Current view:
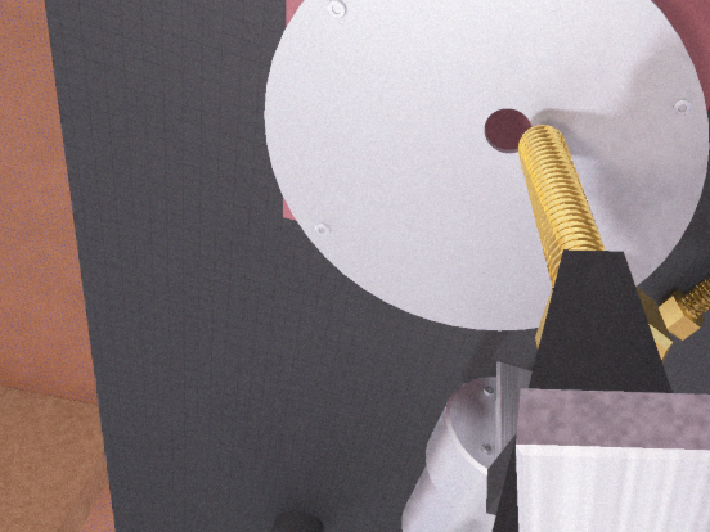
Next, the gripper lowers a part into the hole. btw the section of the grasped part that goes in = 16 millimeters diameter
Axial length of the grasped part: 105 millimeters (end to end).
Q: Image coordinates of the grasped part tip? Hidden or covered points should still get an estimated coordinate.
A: (541, 146)

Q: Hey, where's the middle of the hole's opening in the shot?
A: (508, 131)

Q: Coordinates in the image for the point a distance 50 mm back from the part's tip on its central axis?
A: (566, 228)

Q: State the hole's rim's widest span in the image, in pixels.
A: 49 px

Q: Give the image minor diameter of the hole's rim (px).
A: 45 px

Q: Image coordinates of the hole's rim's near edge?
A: (509, 108)

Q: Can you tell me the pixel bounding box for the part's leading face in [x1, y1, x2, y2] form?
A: [519, 125, 563, 166]

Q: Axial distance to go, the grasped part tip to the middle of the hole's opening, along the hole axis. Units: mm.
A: 13 mm

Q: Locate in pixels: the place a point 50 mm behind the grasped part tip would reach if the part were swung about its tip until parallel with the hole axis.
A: (539, 234)

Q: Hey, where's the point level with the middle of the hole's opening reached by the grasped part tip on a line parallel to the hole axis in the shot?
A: (541, 128)

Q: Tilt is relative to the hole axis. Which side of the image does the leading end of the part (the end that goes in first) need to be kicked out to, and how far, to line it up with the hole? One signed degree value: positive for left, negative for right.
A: -8°

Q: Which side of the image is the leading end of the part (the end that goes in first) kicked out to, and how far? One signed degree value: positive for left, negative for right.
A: 8°

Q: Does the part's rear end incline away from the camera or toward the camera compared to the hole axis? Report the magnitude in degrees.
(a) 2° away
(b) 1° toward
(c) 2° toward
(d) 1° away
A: c

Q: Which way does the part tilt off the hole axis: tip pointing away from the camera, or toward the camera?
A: away

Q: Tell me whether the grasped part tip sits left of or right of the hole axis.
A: right

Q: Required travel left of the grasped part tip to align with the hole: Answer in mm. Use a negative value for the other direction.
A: 11

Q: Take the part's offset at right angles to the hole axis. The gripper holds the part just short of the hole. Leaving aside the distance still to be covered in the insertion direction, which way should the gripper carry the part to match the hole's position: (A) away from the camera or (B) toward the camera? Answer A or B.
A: A

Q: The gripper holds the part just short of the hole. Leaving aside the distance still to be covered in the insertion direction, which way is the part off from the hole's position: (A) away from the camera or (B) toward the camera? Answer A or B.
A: B
